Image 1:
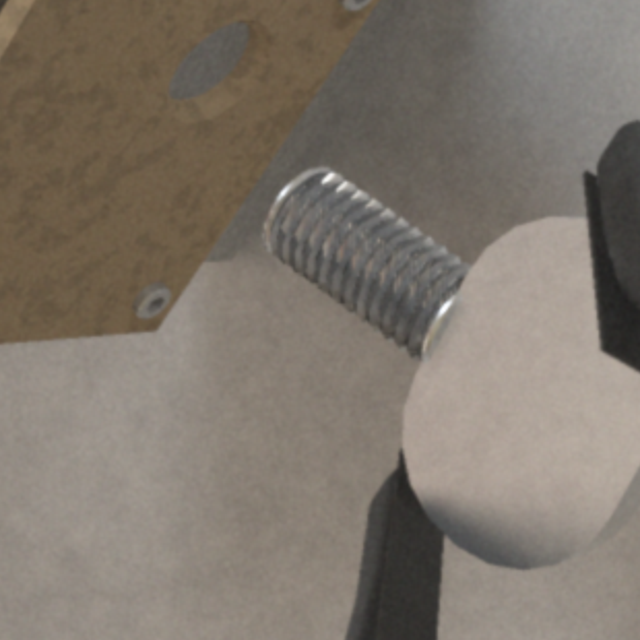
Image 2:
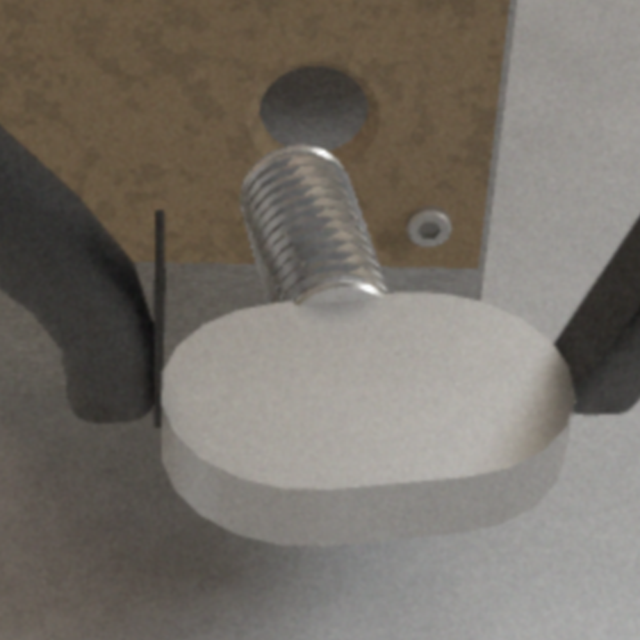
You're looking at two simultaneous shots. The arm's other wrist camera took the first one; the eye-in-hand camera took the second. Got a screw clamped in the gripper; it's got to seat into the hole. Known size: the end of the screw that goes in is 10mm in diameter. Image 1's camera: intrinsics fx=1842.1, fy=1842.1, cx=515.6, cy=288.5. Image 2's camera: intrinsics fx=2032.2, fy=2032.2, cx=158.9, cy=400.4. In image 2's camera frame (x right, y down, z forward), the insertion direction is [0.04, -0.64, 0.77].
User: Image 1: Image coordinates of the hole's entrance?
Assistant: (220, 72)

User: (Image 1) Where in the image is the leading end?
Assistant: (298, 209)

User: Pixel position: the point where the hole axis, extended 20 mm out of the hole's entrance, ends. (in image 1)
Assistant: (349, 204)

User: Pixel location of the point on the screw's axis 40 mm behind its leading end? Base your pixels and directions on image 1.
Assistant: (634, 450)

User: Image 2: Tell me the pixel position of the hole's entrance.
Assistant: (314, 119)

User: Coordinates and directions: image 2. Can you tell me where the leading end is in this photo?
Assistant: (293, 189)

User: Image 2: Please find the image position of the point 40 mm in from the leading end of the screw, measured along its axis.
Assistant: (390, 495)

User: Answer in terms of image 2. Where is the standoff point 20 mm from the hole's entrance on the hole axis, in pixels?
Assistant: (318, 238)

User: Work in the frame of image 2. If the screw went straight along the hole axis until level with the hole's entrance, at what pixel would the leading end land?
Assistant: (291, 84)

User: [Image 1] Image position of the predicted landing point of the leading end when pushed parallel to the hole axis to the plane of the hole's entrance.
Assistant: (182, 88)

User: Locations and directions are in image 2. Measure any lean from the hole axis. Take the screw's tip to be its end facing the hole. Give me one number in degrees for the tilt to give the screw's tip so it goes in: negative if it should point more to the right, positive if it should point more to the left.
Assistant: -10°

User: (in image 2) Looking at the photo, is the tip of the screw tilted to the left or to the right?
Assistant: To the left.

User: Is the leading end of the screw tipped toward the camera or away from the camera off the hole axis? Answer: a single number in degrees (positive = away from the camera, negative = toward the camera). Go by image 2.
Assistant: -1

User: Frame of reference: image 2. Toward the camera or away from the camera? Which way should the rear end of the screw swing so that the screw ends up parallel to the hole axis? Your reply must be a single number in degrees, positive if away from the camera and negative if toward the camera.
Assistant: -1

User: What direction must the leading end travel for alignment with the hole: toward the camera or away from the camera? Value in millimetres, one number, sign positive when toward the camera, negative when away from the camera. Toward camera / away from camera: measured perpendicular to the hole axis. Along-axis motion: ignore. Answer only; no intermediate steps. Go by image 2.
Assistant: -4.0

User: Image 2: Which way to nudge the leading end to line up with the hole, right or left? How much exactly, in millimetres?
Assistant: Right, 2.1 mm

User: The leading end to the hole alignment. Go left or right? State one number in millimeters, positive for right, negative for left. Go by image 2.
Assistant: 2.1

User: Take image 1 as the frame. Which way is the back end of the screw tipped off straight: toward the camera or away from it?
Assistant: The back end is tipped toward the camera.

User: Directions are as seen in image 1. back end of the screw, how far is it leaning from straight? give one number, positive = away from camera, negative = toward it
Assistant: -3°
